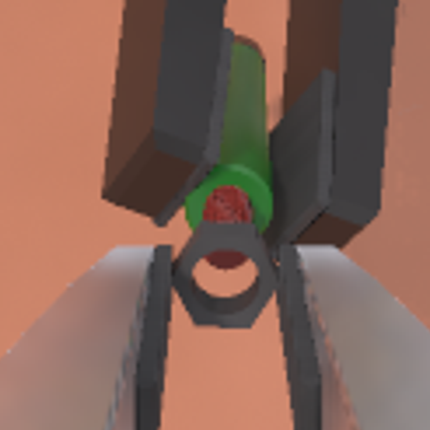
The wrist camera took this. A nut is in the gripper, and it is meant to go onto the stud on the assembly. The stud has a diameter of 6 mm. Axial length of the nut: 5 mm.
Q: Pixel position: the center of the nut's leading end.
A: (225, 265)
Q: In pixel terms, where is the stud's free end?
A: (226, 245)
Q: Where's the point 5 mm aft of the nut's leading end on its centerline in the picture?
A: (225, 281)
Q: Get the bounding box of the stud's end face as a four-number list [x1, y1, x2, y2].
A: [199, 220, 252, 270]
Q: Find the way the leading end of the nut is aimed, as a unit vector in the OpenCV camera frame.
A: [-0.08, -0.17, 0.98]
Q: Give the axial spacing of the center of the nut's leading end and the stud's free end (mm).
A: 6.1
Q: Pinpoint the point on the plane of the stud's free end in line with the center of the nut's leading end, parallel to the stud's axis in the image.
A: (226, 246)
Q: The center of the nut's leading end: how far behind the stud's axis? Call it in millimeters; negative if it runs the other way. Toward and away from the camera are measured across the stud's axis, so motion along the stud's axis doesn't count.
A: 0.1
